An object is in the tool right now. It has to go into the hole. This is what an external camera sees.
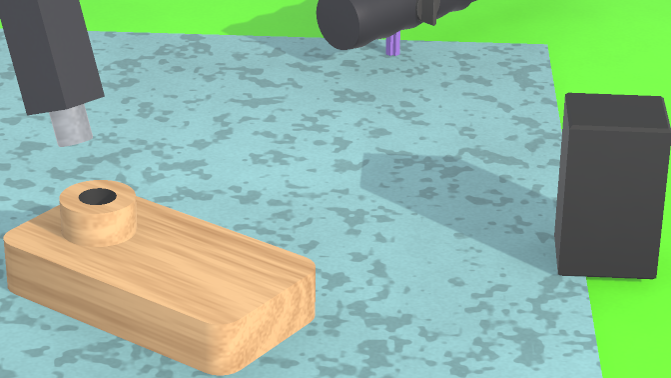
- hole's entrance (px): x=97, y=196
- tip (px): x=75, y=142
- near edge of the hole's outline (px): x=98, y=205
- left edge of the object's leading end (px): x=58, y=146
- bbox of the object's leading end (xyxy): [58, 137, 93, 147]
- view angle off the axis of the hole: 63°
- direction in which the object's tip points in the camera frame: [0.23, 0.95, 0.20]
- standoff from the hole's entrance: 11 mm
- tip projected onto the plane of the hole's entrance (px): x=79, y=199
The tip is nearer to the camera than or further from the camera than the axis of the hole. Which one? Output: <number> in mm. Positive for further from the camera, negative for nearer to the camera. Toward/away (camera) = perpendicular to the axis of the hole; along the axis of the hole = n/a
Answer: -1
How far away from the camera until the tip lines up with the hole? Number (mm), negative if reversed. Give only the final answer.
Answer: 1
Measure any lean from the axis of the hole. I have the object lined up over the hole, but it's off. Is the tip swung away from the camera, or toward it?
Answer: Toward the camera.
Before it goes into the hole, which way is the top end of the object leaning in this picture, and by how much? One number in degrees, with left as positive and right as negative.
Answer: 12°
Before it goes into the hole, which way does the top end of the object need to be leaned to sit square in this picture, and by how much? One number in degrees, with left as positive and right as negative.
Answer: -12°
